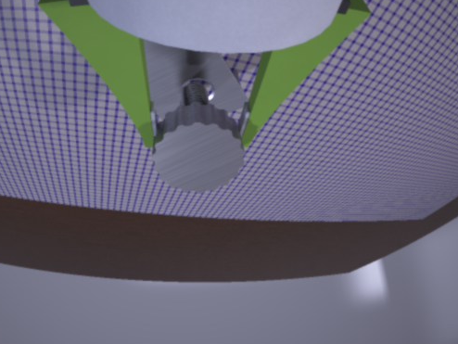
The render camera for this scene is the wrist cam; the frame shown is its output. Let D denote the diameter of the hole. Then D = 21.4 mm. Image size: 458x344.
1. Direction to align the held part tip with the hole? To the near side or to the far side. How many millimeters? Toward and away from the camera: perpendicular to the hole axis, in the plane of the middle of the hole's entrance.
0 mm
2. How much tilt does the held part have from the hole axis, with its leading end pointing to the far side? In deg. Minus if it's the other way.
15.3
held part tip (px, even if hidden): (193, 94)
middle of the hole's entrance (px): (197, 91)
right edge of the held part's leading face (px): (206, 93)
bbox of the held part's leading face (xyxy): [180, 83, 206, 105]
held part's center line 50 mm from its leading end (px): (197, 138)
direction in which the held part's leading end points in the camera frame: [0.00, -0.64, 0.77]
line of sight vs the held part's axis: 29.4°
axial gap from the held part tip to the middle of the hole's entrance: 3 mm
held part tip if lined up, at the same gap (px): (197, 94)
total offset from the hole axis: 3 mm
